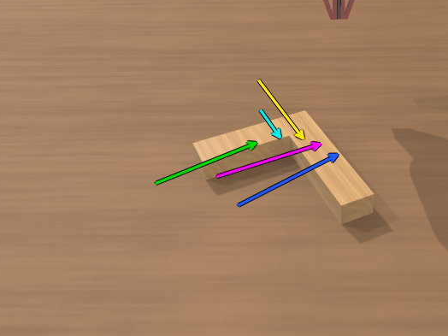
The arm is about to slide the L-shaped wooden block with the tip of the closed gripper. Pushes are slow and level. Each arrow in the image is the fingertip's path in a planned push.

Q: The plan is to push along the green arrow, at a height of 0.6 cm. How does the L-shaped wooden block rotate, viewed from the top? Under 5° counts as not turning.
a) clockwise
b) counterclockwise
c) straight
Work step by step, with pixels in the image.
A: The push goes from [156, 183] to [255, 143].
In the image, it goes mostly right.
The center of mass is at [290, 156].
The push's line passes above the center of mass.
Pushing right, above the center of mass, turns it clockwise.
Answer: a
